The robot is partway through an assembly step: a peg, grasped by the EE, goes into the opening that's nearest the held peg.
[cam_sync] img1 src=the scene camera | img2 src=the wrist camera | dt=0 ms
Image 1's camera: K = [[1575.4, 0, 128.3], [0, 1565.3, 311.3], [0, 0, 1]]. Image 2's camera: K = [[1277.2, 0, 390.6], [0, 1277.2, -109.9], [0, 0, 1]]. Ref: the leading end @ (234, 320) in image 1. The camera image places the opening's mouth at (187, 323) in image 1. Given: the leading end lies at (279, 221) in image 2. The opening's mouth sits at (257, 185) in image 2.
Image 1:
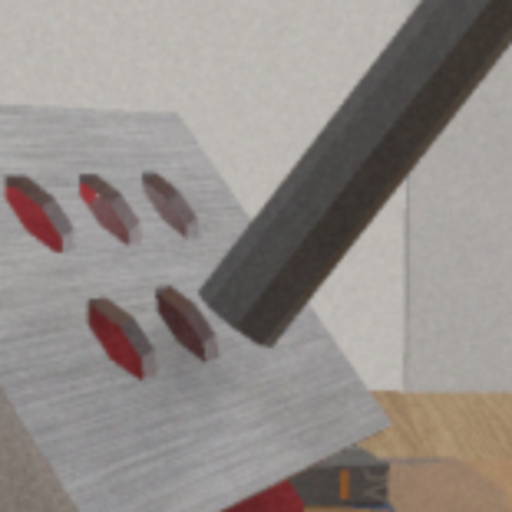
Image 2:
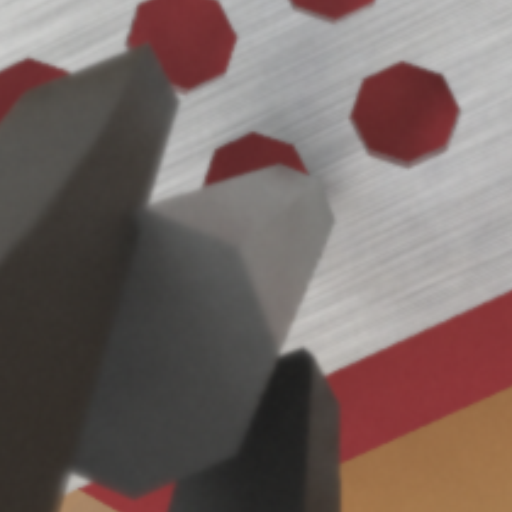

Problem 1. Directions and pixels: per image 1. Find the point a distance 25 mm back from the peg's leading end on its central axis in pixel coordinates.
(350, 171)
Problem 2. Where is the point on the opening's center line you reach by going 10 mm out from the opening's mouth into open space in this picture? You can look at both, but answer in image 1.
(242, 280)
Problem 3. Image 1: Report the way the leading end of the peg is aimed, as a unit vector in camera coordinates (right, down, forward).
[-0.59, 0.78, 0.20]
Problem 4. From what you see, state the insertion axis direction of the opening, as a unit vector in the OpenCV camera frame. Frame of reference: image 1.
[-0.71, 0.57, 0.42]
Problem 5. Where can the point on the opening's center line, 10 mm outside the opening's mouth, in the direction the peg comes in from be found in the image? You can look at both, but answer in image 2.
(247, 219)
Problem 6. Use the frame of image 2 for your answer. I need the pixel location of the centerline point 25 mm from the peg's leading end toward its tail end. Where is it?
(260, 238)
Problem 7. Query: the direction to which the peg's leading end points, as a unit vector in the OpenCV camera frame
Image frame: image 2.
[-0.01, 0.19, 0.98]
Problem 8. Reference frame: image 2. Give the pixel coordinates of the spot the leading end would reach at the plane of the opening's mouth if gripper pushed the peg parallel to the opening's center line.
(283, 202)
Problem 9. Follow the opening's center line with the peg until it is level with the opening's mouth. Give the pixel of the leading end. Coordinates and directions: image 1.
(206, 341)
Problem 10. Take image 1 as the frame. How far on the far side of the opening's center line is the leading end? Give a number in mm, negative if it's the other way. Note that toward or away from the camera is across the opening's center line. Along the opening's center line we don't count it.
1.2
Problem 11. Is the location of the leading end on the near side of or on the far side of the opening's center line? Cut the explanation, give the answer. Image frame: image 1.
far side
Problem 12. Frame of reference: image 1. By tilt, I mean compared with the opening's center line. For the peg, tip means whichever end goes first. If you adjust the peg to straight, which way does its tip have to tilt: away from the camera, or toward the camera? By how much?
Away from the camera, 12 degrees
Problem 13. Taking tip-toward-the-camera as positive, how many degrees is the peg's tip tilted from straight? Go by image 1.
12 degrees
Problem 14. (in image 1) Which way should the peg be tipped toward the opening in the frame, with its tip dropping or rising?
rising
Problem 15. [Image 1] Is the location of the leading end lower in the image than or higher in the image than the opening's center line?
lower
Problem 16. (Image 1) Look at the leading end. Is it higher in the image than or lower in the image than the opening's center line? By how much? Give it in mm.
3.6 mm lower
